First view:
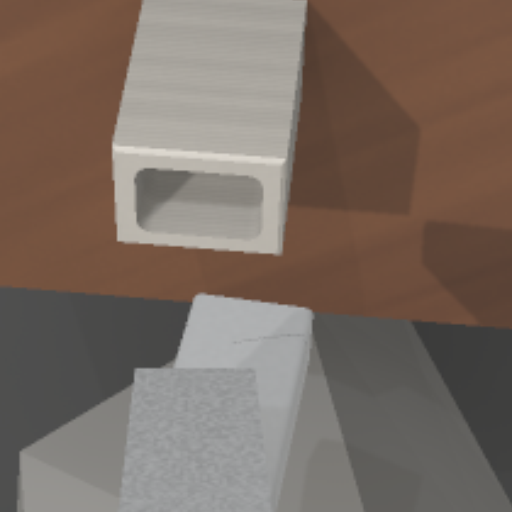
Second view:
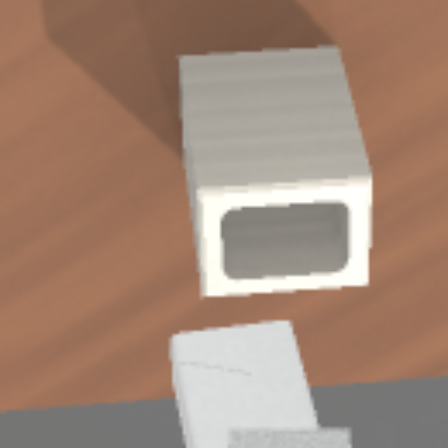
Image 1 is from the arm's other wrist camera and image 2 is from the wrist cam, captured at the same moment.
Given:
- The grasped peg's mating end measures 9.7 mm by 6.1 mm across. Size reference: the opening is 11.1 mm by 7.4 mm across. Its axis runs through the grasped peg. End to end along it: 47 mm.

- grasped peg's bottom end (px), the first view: (252, 329)

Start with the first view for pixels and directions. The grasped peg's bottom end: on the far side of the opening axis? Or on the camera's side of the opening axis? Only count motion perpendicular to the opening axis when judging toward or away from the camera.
camera's side

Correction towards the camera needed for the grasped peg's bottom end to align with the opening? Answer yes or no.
no

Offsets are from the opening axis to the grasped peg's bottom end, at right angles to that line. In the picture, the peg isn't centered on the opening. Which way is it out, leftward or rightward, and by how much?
Rightward, 6.0 mm
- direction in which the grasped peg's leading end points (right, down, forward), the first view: [0.19, -0.74, 0.65]
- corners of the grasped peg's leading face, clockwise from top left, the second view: (169, 334), (291, 319), (290, 372), (173, 388)
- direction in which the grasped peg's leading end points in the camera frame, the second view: [-0.19, -0.80, 0.57]
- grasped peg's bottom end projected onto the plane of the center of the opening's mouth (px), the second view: (216, 248)
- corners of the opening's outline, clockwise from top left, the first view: (133, 167), (263, 177), (261, 241), (136, 231)
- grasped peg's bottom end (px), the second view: (231, 354)
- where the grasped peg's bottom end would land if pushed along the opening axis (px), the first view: (268, 208)
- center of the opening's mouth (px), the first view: (198, 204)
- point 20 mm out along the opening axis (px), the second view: (315, 392)

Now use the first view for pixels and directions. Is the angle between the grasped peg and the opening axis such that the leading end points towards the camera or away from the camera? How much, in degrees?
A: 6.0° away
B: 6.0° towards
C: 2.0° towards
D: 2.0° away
A

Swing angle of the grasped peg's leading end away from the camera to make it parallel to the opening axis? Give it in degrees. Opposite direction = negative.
-6.0

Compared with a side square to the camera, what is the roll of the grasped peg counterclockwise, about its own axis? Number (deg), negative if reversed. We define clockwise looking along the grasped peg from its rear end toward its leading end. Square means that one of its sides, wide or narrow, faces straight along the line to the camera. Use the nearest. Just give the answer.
8.7
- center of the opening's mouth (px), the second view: (285, 241)

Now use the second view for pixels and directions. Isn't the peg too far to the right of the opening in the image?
No
